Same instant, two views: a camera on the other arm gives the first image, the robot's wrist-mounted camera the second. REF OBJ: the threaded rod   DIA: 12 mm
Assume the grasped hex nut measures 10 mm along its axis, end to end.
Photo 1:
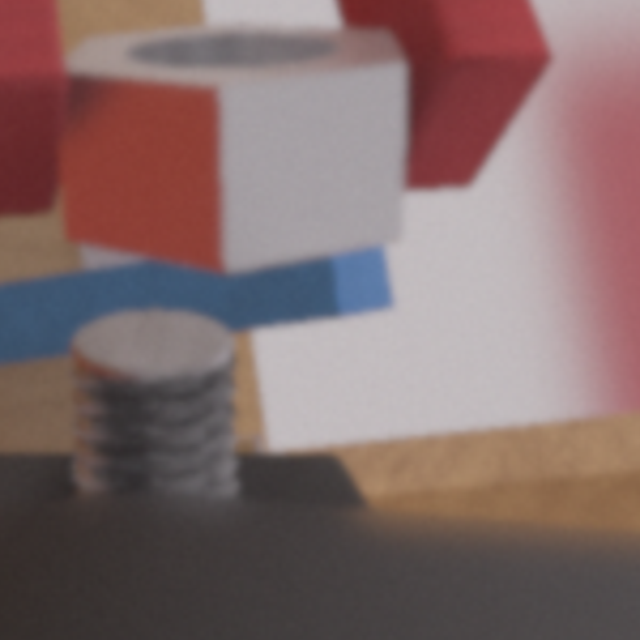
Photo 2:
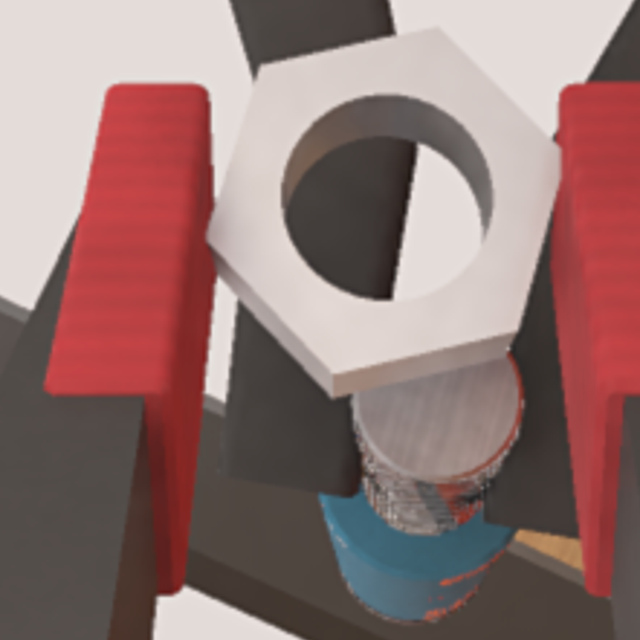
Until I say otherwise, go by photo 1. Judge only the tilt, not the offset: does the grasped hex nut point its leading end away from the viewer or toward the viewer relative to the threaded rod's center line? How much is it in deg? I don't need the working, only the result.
away, 1°
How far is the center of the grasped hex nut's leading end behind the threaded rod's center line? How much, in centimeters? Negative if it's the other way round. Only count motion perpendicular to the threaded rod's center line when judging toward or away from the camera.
-0.80
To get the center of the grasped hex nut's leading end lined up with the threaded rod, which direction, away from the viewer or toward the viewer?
away
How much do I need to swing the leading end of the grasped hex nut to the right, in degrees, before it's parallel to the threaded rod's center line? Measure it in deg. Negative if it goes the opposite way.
-1
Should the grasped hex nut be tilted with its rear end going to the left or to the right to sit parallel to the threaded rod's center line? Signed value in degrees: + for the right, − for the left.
1
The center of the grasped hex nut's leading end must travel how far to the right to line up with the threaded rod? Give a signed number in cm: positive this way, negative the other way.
-0.55
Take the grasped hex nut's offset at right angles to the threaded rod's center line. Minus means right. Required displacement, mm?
5.5 mm
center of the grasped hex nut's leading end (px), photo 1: (235, 214)
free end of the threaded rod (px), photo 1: (152, 338)
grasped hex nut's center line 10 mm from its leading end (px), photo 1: (231, 52)
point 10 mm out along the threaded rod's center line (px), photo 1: (150, 201)
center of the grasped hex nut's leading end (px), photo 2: (382, 232)
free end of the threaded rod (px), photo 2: (438, 395)
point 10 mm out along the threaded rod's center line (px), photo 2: (441, 374)
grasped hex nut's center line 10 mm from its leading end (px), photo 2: (387, 197)
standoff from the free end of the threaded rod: 1.14 cm
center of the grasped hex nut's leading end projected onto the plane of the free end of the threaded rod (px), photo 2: (382, 266)
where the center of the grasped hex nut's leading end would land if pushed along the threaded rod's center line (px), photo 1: (235, 386)
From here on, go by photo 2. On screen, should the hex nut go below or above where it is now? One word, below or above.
below
